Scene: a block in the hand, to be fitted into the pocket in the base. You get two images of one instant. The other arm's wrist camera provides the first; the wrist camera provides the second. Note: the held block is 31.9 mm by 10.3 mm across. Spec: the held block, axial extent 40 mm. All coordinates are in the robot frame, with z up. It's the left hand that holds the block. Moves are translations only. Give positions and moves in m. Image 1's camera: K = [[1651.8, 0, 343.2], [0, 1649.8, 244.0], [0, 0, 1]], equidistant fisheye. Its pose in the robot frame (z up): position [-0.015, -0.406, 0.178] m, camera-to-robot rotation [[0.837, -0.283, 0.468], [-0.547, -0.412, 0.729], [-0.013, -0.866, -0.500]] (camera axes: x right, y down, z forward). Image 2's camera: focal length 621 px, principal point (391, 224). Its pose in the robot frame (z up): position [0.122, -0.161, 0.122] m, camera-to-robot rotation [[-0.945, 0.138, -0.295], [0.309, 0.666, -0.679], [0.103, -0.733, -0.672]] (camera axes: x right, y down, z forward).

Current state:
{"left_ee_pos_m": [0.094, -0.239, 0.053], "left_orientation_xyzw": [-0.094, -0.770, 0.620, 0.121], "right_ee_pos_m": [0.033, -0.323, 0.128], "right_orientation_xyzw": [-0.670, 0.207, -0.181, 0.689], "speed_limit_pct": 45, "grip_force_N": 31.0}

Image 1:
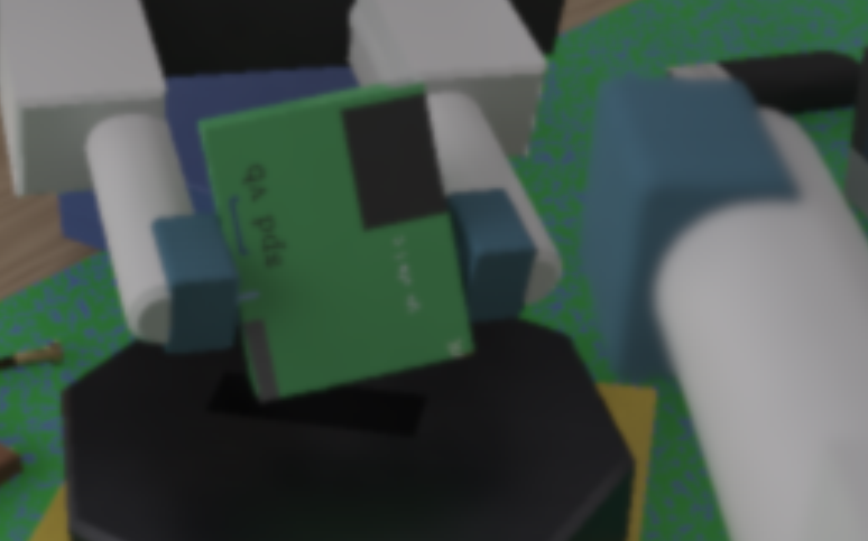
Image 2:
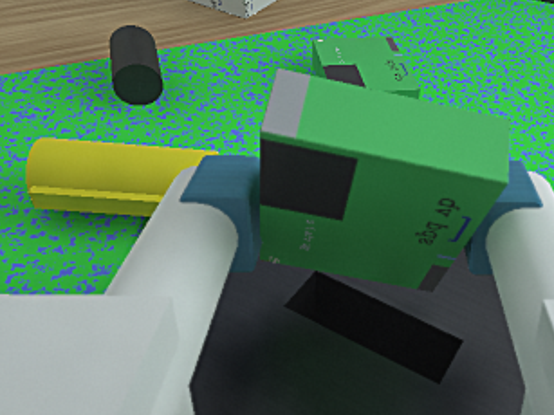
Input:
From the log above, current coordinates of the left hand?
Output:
[0.094, -0.239, 0.053]
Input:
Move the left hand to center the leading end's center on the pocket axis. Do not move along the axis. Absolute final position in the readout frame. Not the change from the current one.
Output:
[0.092, -0.230, 0.053]
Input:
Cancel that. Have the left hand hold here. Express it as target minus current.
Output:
[0.000, 0.000, 0.000]
